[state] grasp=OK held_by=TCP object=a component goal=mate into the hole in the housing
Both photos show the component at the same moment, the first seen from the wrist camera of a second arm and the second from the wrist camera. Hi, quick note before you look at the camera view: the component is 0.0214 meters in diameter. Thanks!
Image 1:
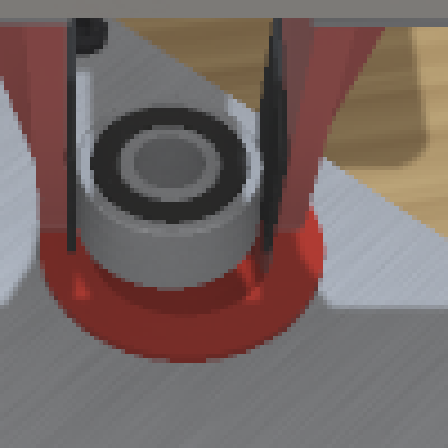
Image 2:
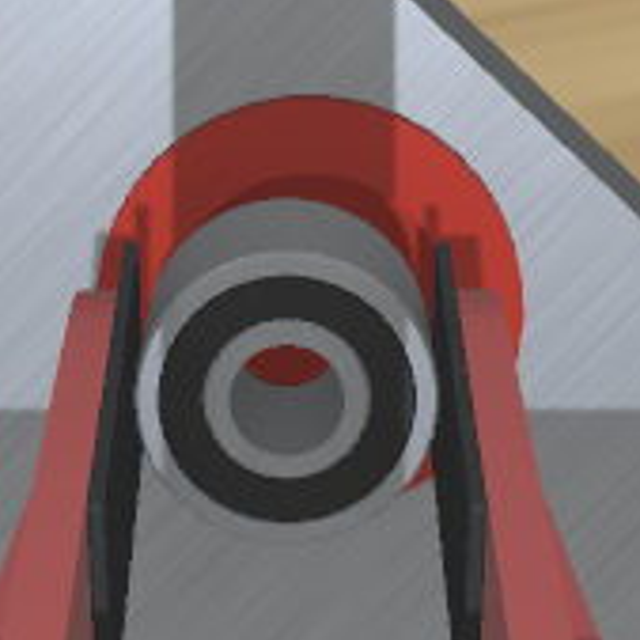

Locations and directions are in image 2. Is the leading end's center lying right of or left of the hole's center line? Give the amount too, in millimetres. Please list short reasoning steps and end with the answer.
Leading end at (286, 335), hole at (309, 309)
Gap along the axis ≈ 4.4 mm
Pushed straight in, it lands at (286, 308)
Its miss has a component of 22.8 px left
Scale that way ≈ 12.74 px/mm
Offset = 22.8 / 12.74 = 1.8 mm
So: left, 1.8 mm
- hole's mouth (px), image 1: (181, 242)
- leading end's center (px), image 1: (167, 217)
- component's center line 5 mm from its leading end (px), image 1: (168, 189)
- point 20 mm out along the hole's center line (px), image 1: (187, 127)
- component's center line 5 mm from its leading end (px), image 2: (286, 368)
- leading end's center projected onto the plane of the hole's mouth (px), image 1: (165, 241)

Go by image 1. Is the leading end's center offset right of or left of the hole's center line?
left
